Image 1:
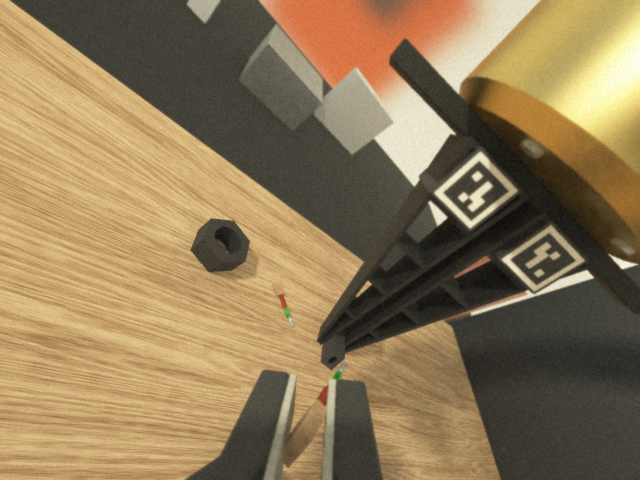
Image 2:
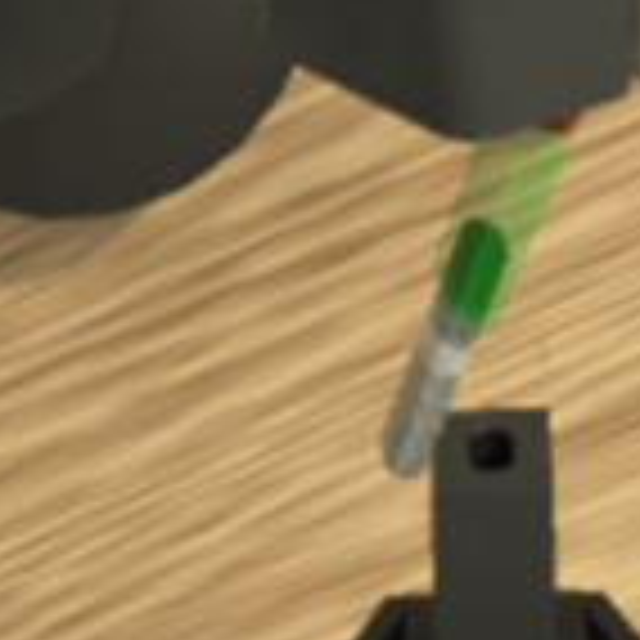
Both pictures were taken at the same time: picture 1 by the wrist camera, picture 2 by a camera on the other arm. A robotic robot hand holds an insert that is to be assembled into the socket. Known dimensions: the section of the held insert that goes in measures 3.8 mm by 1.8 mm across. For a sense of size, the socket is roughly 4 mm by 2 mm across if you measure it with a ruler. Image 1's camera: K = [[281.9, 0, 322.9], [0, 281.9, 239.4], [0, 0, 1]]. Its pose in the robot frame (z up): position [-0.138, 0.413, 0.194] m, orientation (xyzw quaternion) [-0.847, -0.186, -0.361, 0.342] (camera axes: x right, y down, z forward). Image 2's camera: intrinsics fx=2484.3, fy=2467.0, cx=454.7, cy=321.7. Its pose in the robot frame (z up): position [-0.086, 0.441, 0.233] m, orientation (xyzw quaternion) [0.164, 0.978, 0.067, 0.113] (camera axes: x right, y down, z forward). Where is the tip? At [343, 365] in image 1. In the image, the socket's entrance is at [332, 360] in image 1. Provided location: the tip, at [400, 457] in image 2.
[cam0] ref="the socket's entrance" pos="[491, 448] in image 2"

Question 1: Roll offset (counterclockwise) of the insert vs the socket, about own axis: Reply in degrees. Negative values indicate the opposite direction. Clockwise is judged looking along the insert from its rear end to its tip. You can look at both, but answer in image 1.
8
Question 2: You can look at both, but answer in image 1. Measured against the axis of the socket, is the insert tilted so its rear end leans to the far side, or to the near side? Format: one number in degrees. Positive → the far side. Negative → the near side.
-14
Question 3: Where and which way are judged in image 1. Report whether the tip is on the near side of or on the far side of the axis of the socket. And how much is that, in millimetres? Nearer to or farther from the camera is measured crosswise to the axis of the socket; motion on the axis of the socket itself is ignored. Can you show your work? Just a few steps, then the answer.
Image 1: tip at [343, 365], socket at [332, 360]
Image 2: tip at [400, 457], socket at [491, 448]
Let g be the gap along the axis, d the offset away from image 1's camera, and s the offset to the right in image 1
s ≈ 4.1 mm
In image 1 it looks 1.5 mm out along the axis: 0.63 g + 0.77 d - 0.02 s = 1.5
In image 2 it looks -0.3 mm out along the axis: 0.86 g + 0.38 d - 0.33 s = -0.3
Solving: g = 0.5 mm, d = 1.6 mm
Answer: far side, 1.6 mm
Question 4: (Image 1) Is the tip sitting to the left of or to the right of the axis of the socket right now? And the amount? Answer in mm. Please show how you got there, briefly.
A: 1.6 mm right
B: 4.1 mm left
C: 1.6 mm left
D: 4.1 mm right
Tip at [343, 365], socket at [332, 360]
Gap along the axis ≈ 0.5 mm
Pushed straight in, it lands at [343, 364]
Its miss has a component of 10.7 px right
Scale that way ≈ 2.63 px/mm
Offset = 10.7 / 2.63 = 4.1 mm
Answer: D
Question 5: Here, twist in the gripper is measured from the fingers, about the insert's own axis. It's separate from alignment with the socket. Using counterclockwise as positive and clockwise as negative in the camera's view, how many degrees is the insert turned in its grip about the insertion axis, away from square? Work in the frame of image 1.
-31°
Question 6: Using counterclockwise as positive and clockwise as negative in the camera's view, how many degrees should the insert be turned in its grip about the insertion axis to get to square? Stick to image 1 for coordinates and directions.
+31°
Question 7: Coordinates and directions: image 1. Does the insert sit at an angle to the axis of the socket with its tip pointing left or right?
right
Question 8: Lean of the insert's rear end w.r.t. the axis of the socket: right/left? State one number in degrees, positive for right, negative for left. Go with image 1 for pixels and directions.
-16
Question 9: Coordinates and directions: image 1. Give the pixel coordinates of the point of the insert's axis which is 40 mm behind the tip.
[299, 438]
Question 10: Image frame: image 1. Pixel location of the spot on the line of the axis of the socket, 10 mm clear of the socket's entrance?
[331, 380]
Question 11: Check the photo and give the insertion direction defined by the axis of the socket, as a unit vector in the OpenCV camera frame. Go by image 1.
[0.07, -0.28, 0.96]
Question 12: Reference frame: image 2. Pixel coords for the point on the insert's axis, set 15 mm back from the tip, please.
[511, 176]
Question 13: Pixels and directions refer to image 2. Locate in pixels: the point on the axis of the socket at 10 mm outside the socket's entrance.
[486, 256]
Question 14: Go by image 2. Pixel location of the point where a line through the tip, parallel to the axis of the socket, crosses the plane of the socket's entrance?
[400, 466]
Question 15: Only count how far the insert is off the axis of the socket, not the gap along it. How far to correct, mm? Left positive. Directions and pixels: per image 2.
-4.2 mm
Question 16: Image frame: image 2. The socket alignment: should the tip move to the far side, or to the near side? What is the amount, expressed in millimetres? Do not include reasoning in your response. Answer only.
far side, 1.3 mm
